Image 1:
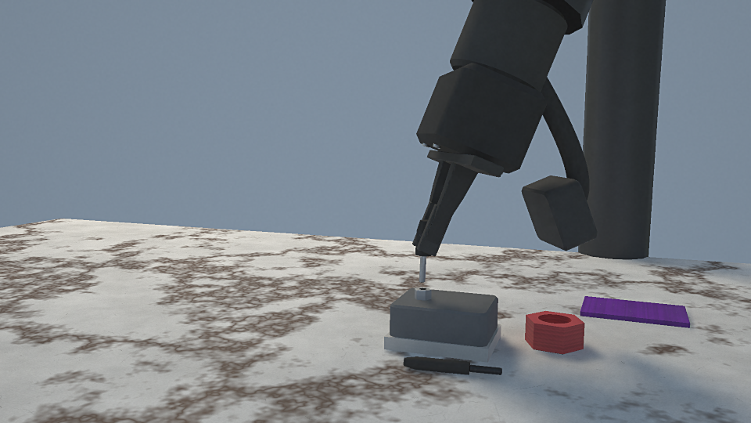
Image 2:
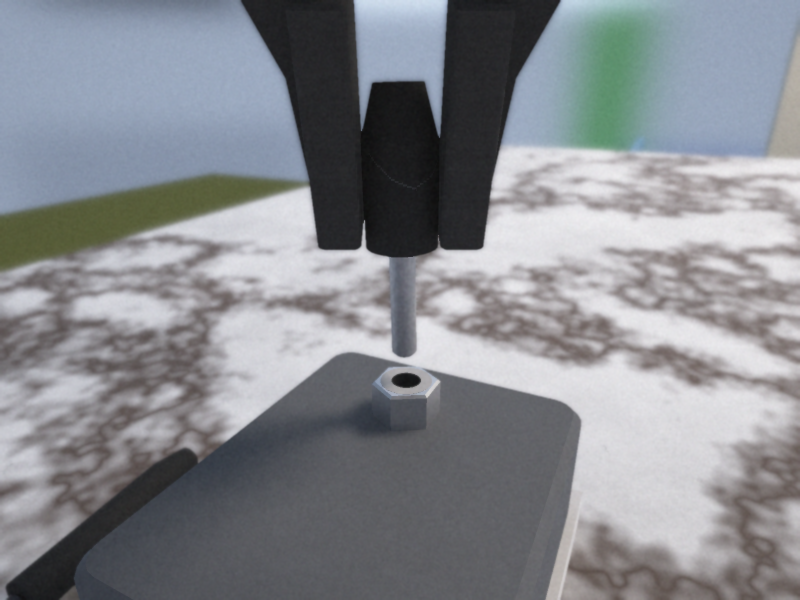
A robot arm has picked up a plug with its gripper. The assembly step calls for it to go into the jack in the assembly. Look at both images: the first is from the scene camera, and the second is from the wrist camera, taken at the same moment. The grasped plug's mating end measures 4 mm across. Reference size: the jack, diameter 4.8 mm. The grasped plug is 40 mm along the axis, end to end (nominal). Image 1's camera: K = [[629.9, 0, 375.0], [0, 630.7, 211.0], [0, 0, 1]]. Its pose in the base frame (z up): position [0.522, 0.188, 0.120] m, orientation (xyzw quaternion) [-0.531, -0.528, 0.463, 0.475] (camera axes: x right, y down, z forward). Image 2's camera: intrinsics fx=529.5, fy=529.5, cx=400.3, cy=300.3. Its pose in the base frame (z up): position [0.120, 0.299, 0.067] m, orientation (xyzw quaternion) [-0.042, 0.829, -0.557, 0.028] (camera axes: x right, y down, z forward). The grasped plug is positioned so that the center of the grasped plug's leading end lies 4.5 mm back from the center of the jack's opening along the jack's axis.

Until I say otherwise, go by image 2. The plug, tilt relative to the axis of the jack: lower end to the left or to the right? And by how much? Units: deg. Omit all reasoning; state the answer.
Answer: 1° right
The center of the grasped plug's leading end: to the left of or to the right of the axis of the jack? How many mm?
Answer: 0 mm
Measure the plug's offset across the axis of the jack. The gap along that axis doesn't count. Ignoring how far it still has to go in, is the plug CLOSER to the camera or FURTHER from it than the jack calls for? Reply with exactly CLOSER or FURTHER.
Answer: FURTHER
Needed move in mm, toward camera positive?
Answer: 1 mm
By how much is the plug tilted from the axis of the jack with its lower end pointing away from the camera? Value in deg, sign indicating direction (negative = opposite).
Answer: 2
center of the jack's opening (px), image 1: (423, 289)
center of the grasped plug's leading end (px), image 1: (422, 282)
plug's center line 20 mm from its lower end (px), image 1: (423, 251)
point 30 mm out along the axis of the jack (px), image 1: (423, 242)
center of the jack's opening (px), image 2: (406, 380)
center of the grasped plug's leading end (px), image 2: (404, 353)
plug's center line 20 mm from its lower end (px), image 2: (401, 232)
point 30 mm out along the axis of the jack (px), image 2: (407, 193)
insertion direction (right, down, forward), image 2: [0.00, 0.93, 0.38]
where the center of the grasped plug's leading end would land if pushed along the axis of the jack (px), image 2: (404, 377)
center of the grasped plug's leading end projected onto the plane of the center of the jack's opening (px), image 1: (421, 289)
